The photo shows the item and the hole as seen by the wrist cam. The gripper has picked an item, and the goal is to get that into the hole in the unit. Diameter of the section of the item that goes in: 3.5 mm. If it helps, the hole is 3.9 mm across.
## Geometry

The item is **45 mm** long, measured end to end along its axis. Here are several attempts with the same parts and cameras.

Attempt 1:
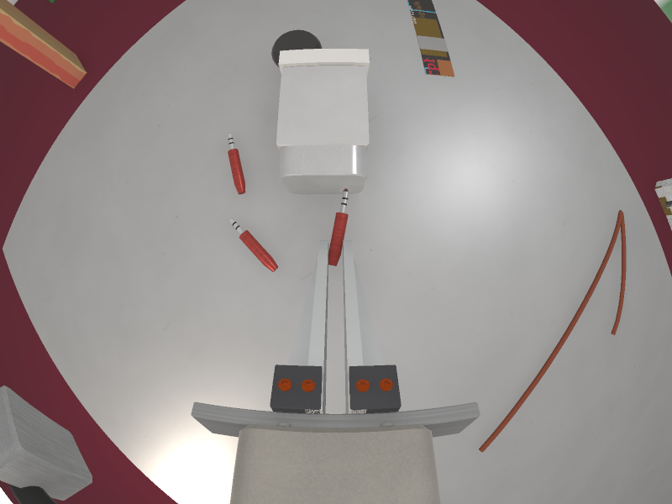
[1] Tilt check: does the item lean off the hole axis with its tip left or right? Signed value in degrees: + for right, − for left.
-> 11

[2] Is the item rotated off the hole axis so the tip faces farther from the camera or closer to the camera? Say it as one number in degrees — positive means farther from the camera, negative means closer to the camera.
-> 0

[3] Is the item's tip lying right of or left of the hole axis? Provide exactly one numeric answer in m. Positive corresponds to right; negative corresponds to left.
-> 0.0005

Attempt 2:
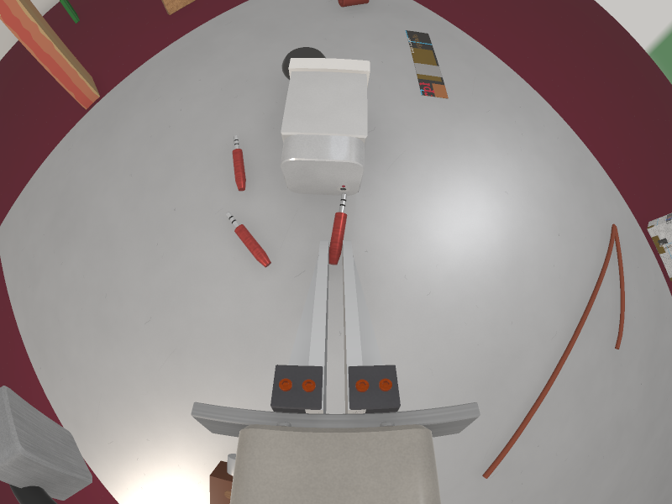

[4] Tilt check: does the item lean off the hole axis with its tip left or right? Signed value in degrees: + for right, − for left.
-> 7

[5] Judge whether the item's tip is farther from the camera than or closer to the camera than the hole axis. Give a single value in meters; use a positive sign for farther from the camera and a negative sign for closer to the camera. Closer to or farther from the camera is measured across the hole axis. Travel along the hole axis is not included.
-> 0.0041

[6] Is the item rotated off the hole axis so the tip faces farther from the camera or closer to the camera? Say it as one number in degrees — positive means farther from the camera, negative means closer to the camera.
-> 2

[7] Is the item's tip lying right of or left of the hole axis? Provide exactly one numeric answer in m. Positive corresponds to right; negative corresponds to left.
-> 0.0009

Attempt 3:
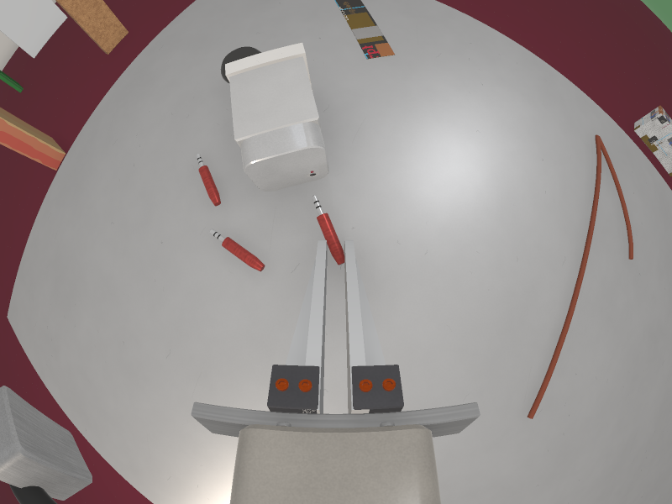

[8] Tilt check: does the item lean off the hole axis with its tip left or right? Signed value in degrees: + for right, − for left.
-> -9

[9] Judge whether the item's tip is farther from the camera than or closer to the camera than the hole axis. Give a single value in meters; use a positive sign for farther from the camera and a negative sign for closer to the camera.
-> 0.0054

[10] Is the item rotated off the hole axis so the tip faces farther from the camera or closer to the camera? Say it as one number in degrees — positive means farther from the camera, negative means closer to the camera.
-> 0

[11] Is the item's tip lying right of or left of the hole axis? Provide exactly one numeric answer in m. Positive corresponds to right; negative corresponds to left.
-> -0.0024

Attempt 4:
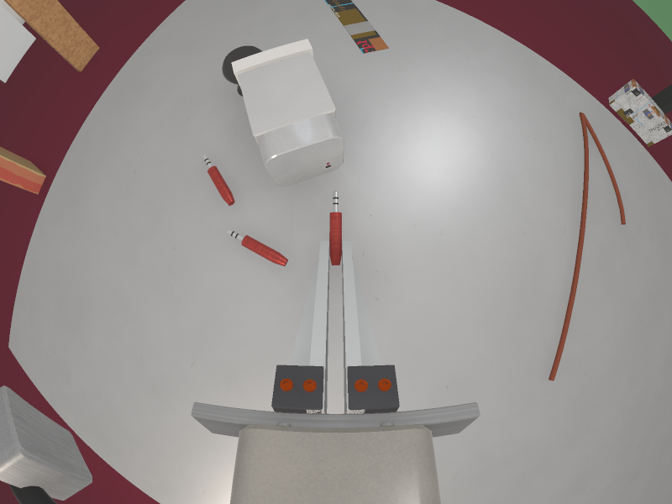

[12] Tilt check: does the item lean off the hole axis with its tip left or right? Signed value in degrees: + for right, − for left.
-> 19

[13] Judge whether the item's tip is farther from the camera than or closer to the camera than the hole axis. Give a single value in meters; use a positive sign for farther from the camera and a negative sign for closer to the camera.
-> 0.0018

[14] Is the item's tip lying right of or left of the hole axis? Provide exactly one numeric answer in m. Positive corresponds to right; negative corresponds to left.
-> -0.0011

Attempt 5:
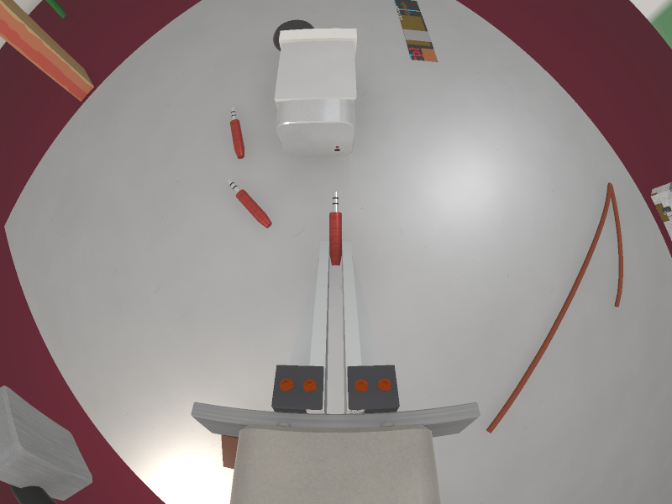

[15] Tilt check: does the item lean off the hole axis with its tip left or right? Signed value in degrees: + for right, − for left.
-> 0

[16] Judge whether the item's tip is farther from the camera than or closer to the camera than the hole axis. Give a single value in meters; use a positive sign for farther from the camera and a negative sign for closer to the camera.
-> -0.0005

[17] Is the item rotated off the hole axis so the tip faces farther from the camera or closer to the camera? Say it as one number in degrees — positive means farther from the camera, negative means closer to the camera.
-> 0

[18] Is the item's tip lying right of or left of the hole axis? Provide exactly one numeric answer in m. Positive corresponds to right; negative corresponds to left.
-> -0.0012

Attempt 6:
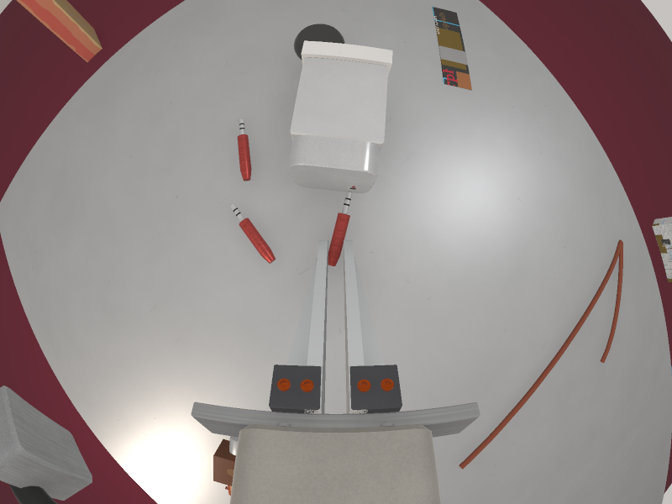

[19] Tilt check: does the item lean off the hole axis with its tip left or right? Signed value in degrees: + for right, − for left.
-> 8

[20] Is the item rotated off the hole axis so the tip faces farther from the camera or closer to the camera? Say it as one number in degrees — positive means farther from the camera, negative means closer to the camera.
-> -6

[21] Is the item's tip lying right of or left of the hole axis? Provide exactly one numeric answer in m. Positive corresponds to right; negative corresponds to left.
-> -0.0017

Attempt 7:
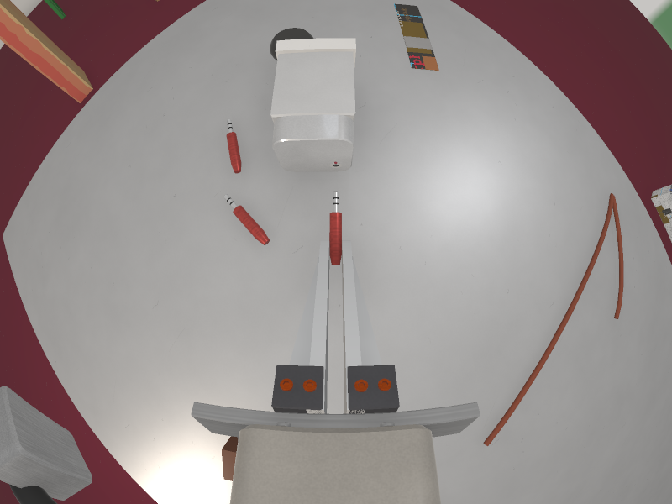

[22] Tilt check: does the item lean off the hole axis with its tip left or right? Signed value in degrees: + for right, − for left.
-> 0

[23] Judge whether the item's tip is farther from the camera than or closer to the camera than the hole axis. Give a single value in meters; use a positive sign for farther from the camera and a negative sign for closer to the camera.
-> 0.0000

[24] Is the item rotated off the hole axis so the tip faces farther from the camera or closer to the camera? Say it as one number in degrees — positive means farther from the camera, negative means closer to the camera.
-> 0

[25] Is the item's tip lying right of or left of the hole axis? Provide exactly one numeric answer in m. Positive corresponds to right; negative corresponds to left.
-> 0.0000

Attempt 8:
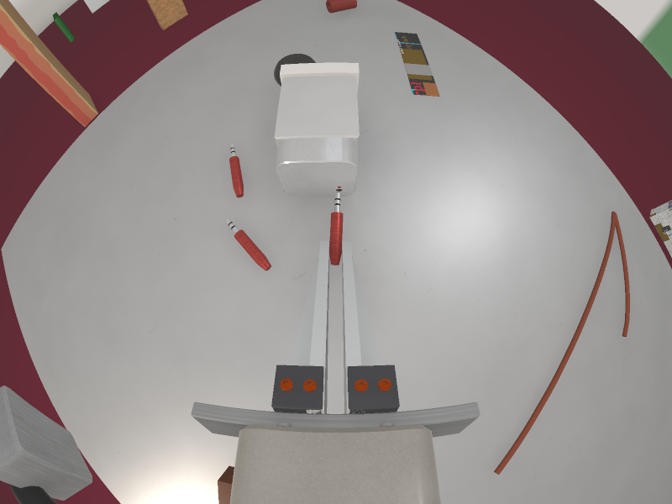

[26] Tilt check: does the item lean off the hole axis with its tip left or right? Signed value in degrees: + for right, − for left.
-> 2

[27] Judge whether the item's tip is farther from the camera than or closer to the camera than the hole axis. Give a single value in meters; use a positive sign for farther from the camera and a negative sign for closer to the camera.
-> 0.0007

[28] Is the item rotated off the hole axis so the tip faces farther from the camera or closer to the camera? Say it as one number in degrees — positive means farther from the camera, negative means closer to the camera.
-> -1

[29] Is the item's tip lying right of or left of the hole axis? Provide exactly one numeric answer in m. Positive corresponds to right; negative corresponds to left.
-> -0.0007
